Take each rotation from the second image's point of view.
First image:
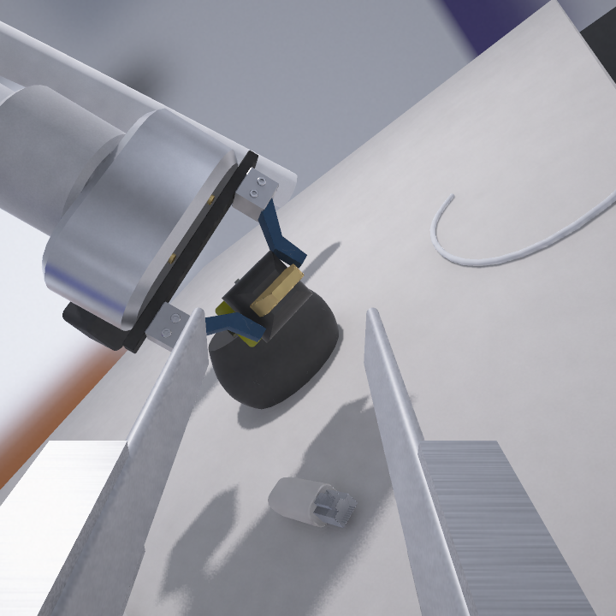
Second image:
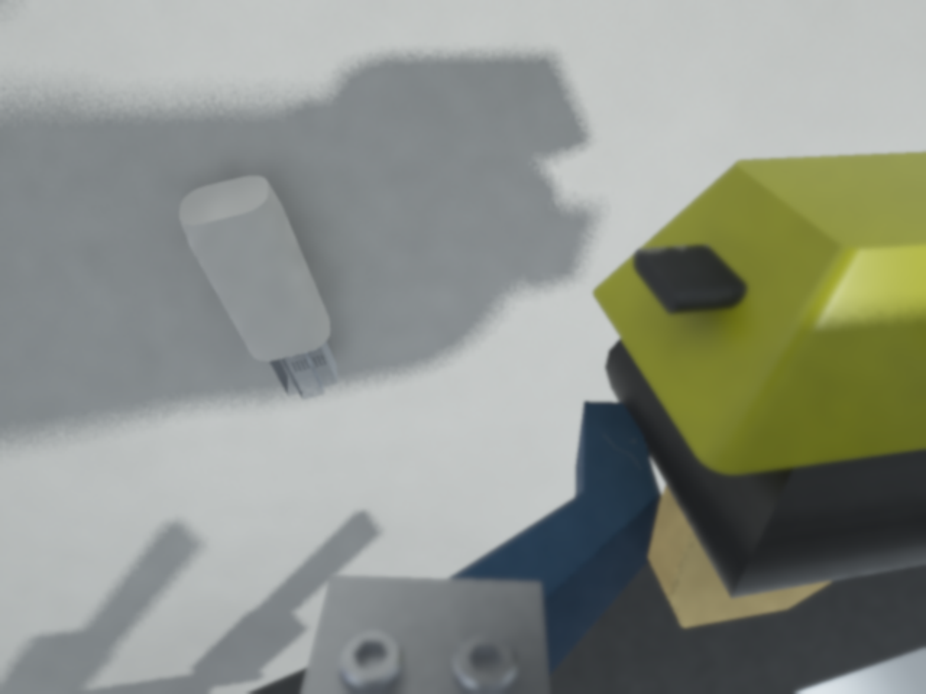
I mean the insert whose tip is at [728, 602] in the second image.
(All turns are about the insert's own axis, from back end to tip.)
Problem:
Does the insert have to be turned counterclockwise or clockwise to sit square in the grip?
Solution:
Clockwise
